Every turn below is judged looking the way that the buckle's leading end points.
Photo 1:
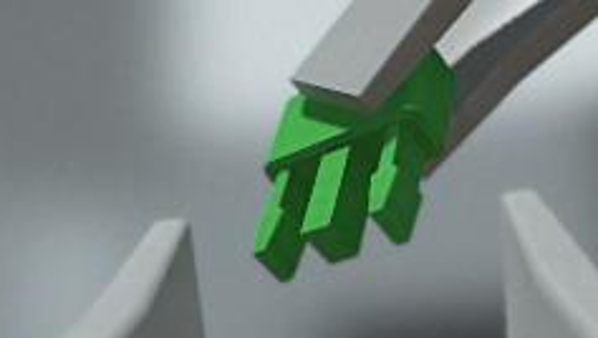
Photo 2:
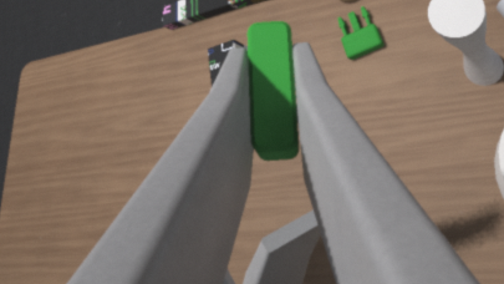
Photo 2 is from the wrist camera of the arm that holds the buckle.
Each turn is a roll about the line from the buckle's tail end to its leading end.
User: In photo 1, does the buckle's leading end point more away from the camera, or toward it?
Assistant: toward
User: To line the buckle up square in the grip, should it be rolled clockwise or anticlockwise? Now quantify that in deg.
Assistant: 0.9° anticlockwise
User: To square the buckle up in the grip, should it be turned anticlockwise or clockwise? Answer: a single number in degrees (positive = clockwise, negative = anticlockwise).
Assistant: -0.9
